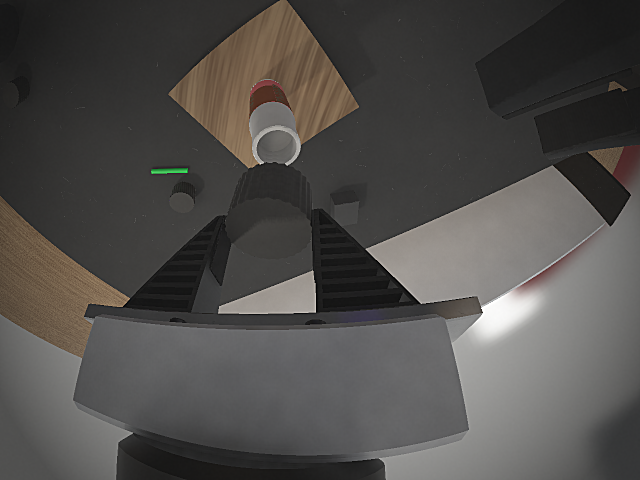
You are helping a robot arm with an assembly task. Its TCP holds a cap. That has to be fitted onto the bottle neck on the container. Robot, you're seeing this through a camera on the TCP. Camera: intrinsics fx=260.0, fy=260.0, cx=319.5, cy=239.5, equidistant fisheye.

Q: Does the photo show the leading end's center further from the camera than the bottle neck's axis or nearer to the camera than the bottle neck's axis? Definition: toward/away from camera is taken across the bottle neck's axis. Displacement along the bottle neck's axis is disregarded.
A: Further

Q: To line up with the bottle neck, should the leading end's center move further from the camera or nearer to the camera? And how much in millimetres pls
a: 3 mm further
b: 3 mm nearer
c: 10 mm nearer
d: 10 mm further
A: b

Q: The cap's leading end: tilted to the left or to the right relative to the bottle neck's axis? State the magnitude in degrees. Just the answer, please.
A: Right, 11°

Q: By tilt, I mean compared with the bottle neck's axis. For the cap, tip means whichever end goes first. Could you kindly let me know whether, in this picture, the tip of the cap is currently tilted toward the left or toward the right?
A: The tip is tilted toward the right.

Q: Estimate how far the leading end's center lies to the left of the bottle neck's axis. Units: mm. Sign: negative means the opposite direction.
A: +5

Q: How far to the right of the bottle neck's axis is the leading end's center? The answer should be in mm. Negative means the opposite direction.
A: -5
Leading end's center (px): (273, 194)
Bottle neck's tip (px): (276, 148)
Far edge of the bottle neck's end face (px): (279, 167)
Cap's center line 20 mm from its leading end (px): (268, 228)
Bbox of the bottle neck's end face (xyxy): [253, 126, 300, 168]
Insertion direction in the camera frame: [-0.22, -0.73, 0.65]
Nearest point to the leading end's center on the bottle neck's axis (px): (284, 186)
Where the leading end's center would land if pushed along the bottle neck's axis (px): (268, 155)
